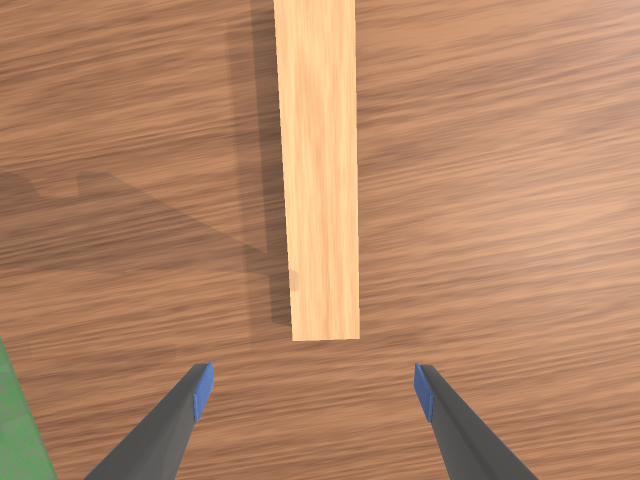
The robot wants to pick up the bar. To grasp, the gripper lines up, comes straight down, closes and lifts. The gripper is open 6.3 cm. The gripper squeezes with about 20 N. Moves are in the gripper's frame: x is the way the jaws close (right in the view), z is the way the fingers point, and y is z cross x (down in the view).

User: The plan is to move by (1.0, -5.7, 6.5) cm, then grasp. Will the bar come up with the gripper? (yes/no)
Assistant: yes

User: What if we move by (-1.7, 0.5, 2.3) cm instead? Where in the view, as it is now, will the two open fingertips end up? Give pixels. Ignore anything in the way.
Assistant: (182, 351) and (352, 352)

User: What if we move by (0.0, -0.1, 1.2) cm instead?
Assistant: (220, 351) and (405, 353)

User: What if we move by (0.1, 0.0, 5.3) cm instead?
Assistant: (245, 306) and (387, 307)

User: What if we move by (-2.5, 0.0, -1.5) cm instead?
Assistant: (110, 402) and (338, 403)

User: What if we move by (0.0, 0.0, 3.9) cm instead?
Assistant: (236, 320) and (391, 321)

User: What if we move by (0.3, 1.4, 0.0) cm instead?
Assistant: (225, 412) and (421, 413)
